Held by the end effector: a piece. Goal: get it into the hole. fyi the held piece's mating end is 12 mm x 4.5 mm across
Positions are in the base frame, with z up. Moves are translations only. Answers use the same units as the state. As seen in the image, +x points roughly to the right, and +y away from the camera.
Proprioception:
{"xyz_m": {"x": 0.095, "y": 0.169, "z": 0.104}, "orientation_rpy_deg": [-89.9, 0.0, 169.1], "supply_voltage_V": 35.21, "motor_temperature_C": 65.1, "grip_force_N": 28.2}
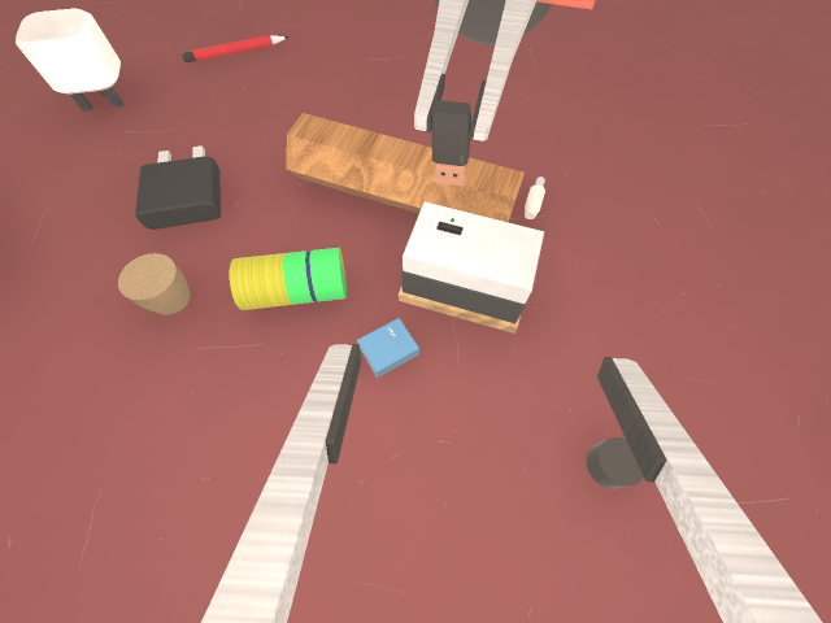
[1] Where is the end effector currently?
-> {"x": 0.095, "y": 0.169, "z": 0.104}

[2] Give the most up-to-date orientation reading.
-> [-89.9, 0.0, 169.1]

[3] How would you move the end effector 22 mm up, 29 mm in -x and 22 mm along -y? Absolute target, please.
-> {"x": 0.066, "y": 0.147, "z": 0.126}

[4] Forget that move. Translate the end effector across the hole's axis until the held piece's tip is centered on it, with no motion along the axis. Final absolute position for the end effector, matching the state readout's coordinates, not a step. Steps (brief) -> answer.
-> Now at {"x": 0.095, "y": 0.169, "z": 0.104}
Move by {"x": 0.003, "y": 0.001, "z": 0.000}
x: 0.095 + 0.003 = 0.098
y: 0.169 + 0.001 = 0.170
z: 0.104 + 0.000 = 0.104
Answer: {"x": 0.098, "y": 0.170, "z": 0.104}
